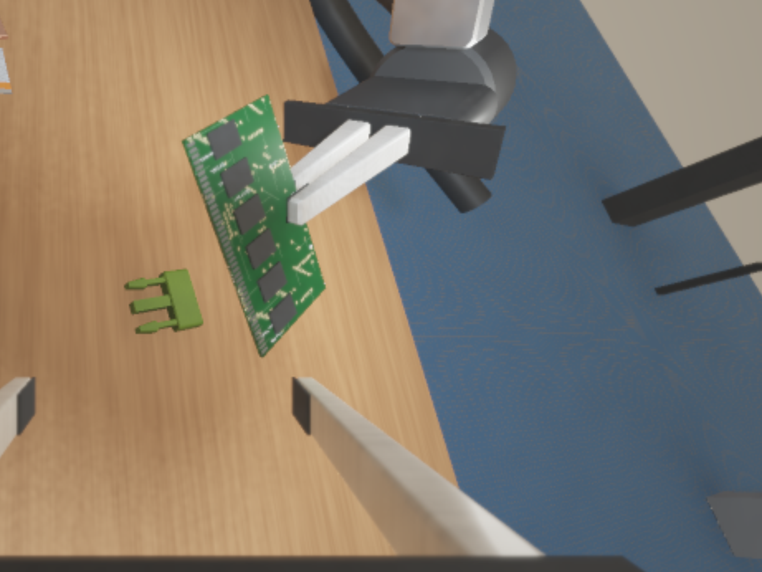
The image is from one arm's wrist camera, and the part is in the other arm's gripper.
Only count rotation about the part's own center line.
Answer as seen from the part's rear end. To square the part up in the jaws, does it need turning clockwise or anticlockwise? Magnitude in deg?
anticlockwise, 18°
